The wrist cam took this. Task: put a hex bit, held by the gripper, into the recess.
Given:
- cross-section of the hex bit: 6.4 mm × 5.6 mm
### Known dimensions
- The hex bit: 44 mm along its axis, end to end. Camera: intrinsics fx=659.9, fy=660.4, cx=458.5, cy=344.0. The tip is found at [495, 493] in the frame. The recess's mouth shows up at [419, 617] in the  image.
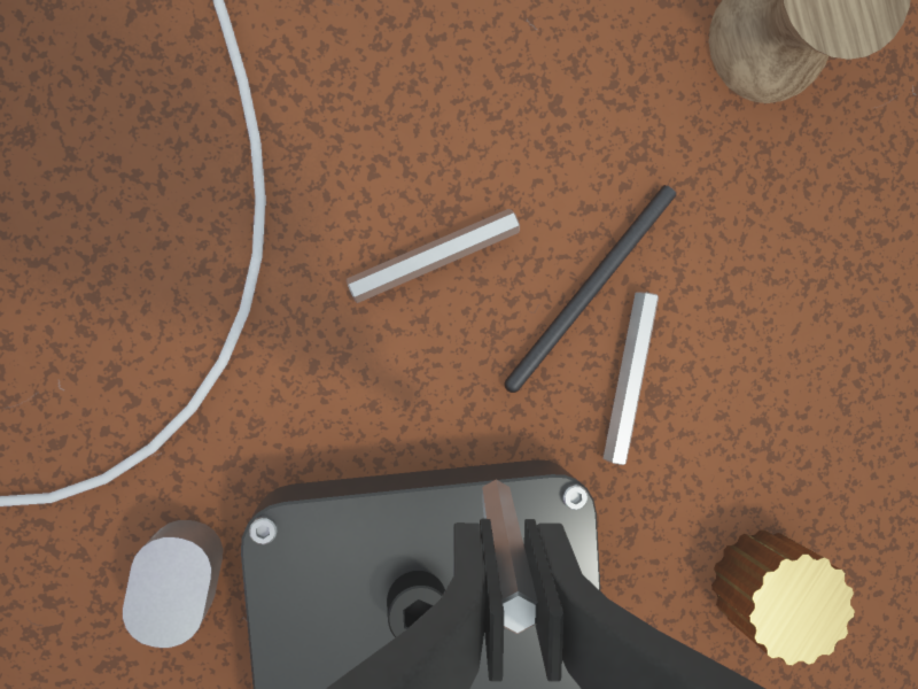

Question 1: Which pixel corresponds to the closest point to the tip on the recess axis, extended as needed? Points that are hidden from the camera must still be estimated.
[422, 636]
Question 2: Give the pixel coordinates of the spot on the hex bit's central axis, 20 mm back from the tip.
[503, 536]
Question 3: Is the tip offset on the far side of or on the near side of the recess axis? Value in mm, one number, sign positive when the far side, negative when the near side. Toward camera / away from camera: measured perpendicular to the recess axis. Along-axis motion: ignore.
-22.7
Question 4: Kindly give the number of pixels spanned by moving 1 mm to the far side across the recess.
4.4
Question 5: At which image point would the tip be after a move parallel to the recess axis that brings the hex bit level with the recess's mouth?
[488, 482]
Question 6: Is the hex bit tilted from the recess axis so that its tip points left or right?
Right
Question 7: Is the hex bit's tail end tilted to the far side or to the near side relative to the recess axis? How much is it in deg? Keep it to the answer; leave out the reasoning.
Far side, 3°
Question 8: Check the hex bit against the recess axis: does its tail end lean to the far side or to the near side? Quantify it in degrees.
Far side, 3°
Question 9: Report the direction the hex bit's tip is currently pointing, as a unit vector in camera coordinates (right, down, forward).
[-0.01, -0.15, 0.99]
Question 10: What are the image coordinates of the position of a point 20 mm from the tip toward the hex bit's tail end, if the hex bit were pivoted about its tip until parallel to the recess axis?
[517, 525]
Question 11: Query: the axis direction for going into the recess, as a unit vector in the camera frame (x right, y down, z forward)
[-0.13, -0.05, 0.99]
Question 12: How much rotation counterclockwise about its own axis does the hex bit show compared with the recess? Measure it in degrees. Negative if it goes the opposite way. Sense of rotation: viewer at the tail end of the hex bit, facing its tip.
-4
